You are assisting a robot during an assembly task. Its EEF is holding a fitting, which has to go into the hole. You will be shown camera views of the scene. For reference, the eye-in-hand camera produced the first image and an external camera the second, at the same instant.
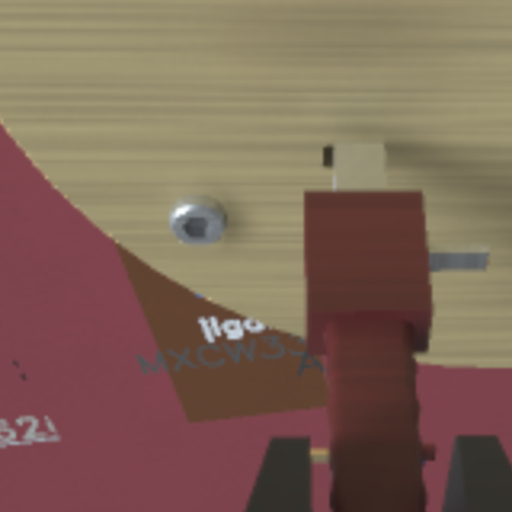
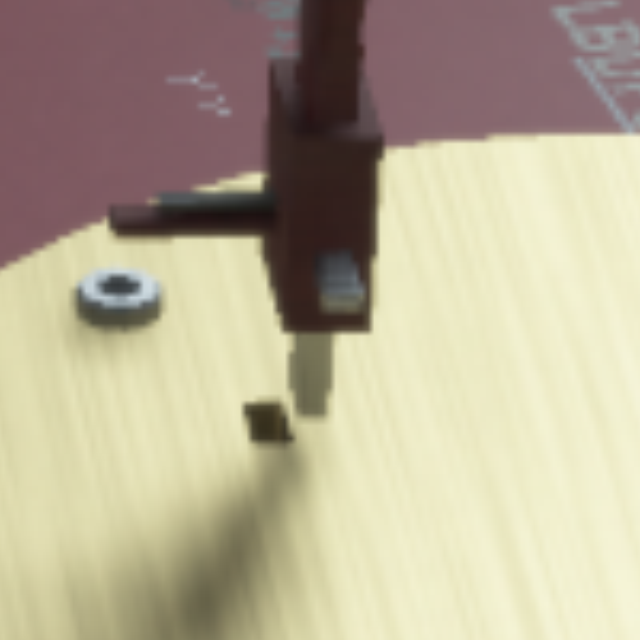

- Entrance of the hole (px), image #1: [350, 157]
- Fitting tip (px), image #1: [358, 150]
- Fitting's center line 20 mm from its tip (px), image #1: [369, 349]
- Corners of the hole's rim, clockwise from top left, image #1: [322, 146], [379, 146], [378, 168], [322, 168]
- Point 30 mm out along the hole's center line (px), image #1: [366, 465]
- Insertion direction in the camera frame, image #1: [-0.02, -0.85, 0.53]
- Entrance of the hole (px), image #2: [267, 423]
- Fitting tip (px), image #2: [308, 401]
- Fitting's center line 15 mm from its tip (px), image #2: [323, 155]
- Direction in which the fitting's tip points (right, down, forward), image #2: [0.05, 0.84, 0.54]
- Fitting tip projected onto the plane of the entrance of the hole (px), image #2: [307, 426]
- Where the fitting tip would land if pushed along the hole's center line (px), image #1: [358, 137]
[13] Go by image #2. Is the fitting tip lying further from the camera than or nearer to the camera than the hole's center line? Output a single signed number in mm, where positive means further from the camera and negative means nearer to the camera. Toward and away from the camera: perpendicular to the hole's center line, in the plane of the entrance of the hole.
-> 0
